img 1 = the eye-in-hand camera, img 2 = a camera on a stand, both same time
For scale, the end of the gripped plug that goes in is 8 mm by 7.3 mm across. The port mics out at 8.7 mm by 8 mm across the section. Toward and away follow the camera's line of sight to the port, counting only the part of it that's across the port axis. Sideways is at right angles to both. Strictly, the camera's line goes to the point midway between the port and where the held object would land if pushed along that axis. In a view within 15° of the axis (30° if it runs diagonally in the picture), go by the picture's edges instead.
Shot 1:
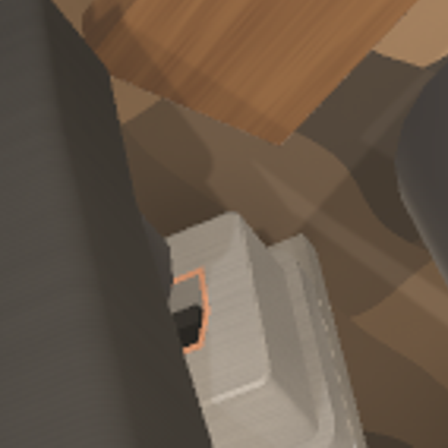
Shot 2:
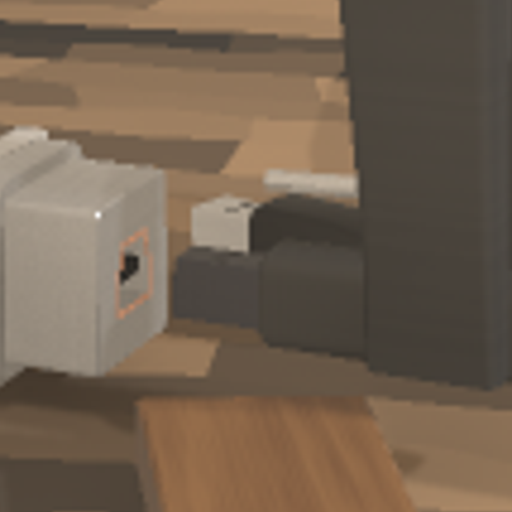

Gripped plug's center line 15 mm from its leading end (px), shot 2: (295, 295)
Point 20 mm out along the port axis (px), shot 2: (280, 292)

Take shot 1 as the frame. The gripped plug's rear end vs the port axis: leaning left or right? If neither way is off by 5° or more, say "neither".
neither
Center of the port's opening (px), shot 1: (172, 318)
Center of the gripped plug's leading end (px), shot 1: (144, 287)
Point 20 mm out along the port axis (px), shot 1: (88, 226)
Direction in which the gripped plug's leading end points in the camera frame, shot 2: [-0.89, -0.03, 0.45]
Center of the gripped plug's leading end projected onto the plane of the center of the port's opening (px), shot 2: (133, 272)
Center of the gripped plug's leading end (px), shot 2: (183, 279)

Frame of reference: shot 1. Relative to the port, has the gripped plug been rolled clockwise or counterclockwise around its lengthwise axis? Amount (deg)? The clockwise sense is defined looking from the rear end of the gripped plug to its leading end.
0°
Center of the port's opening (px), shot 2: (133, 271)
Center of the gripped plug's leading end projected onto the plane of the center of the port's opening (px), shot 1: (172, 317)
